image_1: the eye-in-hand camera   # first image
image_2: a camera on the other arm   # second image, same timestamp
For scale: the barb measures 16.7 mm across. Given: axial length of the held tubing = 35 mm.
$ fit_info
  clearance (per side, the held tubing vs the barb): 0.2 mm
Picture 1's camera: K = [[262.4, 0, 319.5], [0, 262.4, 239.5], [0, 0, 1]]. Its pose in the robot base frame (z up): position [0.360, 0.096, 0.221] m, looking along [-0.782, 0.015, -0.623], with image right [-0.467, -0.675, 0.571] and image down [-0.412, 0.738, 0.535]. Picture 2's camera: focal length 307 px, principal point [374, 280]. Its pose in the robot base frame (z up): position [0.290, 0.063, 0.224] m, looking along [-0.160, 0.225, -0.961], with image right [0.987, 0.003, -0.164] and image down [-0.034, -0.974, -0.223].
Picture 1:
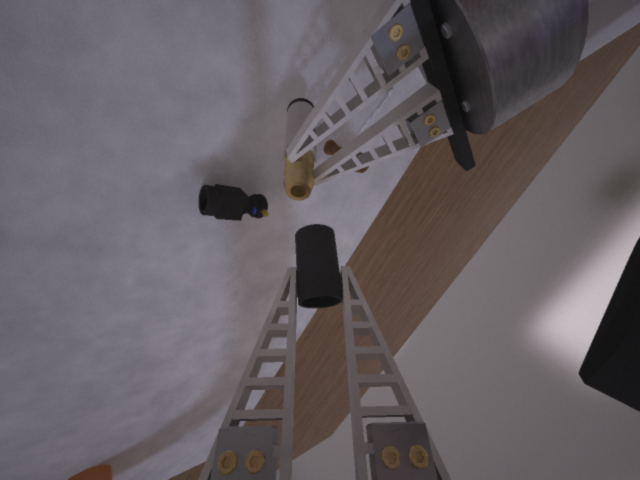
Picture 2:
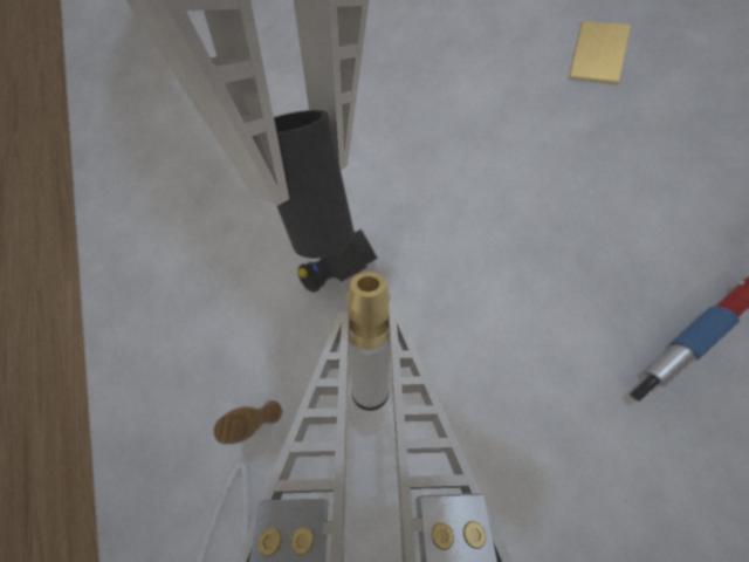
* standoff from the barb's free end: 20 mm
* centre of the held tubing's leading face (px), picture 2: [324, 239]
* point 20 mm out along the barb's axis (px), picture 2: [367, 238]
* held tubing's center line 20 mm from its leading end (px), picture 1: [318, 271]
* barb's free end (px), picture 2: [368, 283]
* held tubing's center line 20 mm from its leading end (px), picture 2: [305, 179]
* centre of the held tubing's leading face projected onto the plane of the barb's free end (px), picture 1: [314, 206]
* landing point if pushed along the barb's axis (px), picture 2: [330, 284]
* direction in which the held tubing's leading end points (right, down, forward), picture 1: [-0.09, -0.87, 0.49]
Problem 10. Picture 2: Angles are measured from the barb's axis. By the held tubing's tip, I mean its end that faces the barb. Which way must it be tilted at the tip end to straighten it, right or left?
left
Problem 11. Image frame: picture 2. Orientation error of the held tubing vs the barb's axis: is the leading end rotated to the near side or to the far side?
near side
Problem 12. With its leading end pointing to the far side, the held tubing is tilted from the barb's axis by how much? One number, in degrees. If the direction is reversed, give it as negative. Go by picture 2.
-2
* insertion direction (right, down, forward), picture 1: [-0.02, -0.80, 0.60]
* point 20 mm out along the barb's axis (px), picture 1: [297, 220]
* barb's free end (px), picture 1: [298, 191]
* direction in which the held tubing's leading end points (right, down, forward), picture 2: [0.14, 0.74, 0.66]
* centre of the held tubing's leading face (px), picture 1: [314, 234]
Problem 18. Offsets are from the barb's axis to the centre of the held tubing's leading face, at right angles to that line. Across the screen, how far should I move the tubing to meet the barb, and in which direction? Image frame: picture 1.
9 mm to the left
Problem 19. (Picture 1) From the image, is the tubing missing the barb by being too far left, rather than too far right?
No
